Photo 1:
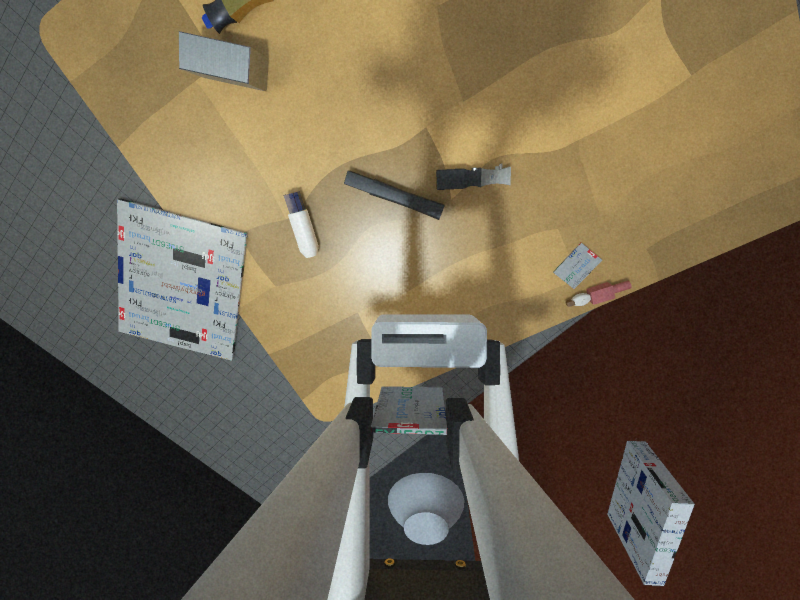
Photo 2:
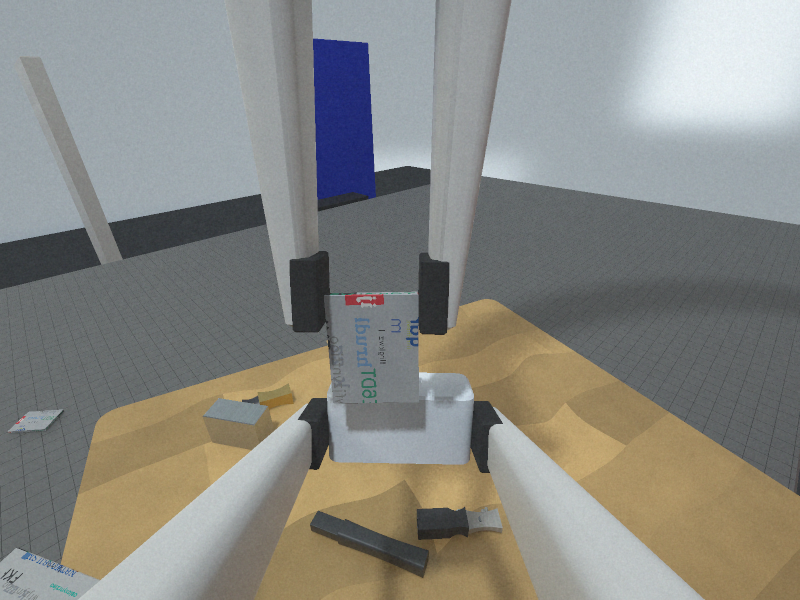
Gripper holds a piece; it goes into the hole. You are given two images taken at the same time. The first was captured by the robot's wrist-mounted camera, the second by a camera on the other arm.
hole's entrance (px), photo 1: (414, 338)
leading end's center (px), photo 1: (411, 389)
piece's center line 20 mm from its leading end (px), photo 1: (410, 412)
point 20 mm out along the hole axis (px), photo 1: (414, 350)
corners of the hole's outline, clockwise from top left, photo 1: (381, 333), (446, 334), (446, 343), (381, 343)
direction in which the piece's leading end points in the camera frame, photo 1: [0.06, -0.18, 0.98]
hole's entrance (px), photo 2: (383, 379)
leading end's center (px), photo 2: (376, 401)
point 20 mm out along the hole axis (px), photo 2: (383, 322)
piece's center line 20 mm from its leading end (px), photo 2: (373, 336)
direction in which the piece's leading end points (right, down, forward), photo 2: [0.02, 0.95, 0.32]
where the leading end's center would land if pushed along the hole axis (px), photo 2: (376, 410)
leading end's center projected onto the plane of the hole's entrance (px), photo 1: (411, 386)
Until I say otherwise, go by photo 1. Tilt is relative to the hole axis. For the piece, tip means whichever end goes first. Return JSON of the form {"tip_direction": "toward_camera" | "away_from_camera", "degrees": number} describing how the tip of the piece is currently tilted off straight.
{"tip_direction": "toward_camera", "degrees": 4}
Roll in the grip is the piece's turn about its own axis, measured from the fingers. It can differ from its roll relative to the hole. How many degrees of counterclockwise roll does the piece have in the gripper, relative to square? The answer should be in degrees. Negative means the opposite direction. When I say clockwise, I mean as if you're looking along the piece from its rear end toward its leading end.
0
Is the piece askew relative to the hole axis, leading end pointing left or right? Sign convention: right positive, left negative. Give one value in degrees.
2
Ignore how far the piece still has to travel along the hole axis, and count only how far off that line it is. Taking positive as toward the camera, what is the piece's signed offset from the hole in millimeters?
-19.7 mm
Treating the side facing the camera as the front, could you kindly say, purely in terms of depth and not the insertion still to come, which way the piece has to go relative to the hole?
Toward the front
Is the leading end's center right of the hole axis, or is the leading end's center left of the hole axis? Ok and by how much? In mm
left, 1.6 mm
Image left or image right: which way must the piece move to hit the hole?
Image right
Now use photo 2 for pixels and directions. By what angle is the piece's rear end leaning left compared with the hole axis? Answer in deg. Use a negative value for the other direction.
2
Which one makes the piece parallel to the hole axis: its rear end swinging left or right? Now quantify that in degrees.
right, 2 deg
